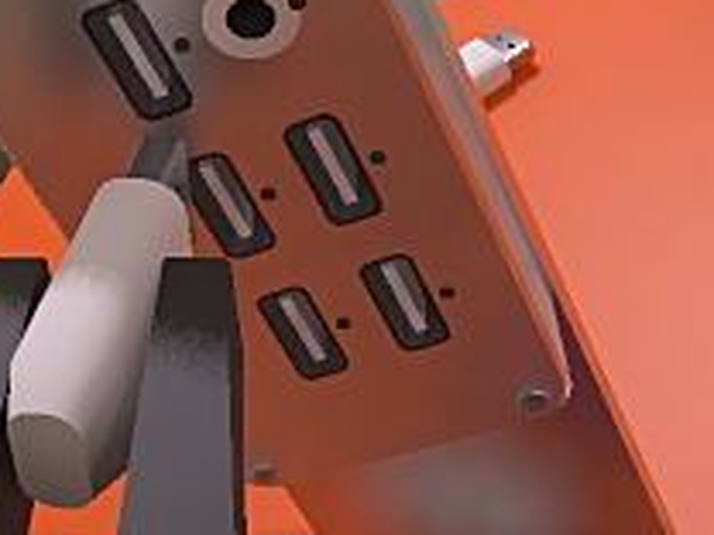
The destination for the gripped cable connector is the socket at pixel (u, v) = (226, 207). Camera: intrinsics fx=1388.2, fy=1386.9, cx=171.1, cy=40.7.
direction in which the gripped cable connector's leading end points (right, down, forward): [0.26, -0.51, 0.82]
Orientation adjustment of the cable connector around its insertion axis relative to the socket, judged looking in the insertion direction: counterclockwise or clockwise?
counterclockwise
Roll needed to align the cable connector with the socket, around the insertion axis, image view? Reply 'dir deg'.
ccw 20
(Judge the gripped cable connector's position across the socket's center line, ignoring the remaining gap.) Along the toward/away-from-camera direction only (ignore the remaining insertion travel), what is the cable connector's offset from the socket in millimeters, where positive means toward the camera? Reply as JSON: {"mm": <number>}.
{"mm": 6.9}
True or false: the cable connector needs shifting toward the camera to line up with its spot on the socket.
False
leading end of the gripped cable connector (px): (169, 189)
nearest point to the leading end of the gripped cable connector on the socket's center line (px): (225, 236)
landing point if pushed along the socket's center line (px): (171, 160)
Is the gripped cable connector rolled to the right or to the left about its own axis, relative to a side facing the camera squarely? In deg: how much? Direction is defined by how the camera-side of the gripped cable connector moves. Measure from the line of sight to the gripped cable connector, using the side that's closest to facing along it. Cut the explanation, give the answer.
left, 25°
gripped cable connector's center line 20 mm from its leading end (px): (119, 303)
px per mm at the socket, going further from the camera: 6.2
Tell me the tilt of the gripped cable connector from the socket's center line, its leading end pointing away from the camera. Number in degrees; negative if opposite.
2
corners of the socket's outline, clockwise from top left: (178, 169), (220, 154), (273, 243), (232, 256)
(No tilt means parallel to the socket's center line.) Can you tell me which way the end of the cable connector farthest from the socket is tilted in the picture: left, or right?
Left
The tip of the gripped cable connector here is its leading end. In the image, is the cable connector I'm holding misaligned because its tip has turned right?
Yes
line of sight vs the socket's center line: 41°
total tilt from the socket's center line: 12°
